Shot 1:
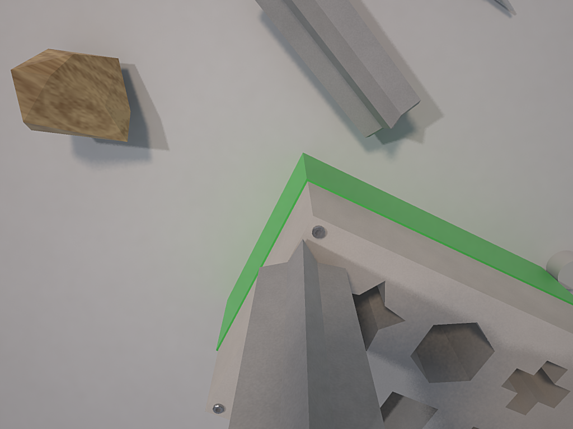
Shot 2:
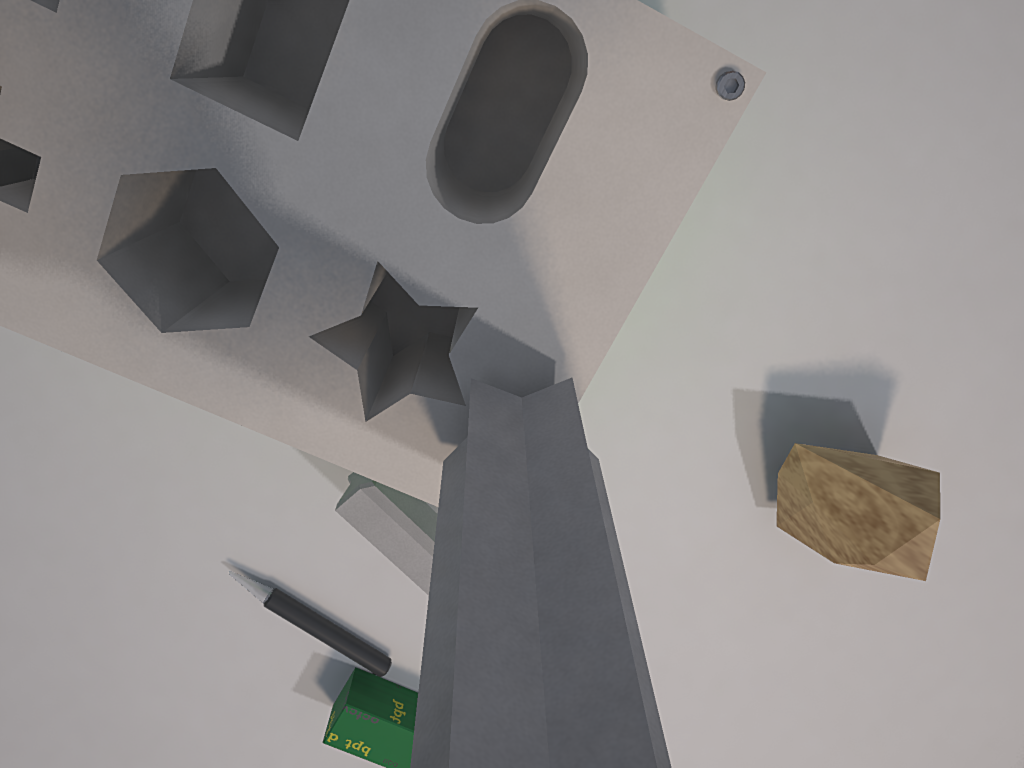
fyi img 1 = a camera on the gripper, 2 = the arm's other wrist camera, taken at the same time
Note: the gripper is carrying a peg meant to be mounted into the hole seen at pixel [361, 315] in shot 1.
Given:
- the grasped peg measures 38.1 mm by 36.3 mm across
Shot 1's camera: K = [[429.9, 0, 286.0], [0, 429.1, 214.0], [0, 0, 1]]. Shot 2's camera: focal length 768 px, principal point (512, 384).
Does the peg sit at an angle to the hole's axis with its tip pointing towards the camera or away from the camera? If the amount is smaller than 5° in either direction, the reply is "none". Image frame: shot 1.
none

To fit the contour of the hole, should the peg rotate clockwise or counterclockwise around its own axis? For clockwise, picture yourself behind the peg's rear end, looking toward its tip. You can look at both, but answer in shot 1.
Clockwise

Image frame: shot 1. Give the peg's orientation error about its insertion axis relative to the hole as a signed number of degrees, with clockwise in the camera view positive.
-26°

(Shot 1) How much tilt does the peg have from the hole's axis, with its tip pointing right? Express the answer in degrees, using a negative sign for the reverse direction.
1

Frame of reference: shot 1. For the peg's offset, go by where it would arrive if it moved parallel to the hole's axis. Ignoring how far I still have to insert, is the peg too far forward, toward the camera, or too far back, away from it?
It's too far forward.

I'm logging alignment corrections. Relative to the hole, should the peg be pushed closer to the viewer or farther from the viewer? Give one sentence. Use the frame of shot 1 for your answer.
It should be pushed farther from the viewer.

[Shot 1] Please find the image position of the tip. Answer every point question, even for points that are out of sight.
(302, 279)

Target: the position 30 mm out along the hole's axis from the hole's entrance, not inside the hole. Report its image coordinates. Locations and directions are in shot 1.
(373, 359)

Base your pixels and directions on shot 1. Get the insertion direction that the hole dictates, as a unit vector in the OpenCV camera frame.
[0.00, -0.38, 0.93]

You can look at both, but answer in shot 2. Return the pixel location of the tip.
(521, 435)

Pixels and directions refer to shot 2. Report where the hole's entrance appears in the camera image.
(399, 348)

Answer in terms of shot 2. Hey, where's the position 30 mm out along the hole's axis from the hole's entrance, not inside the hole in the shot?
(378, 399)

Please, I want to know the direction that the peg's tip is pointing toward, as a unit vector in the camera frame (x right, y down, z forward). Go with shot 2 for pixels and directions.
[-0.02, -0.44, 0.90]

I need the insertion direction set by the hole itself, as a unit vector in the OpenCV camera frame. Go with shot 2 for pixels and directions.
[0.00, -0.38, 0.92]

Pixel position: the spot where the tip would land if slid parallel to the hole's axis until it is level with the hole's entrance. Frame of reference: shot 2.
(521, 431)

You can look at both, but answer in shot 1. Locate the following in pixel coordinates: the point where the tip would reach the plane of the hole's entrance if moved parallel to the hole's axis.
(301, 276)
